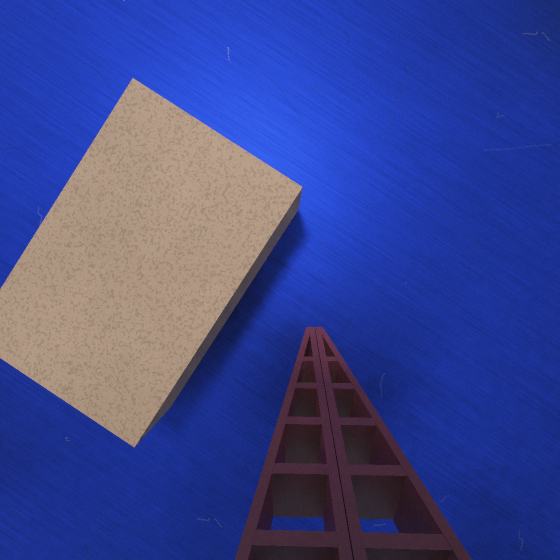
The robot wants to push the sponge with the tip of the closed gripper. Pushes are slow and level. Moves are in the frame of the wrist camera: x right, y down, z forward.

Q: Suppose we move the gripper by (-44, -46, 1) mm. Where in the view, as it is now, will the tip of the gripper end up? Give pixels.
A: (191, 214)

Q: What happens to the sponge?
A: It slides, and turns counterclockwise by about 30° (seen from above).
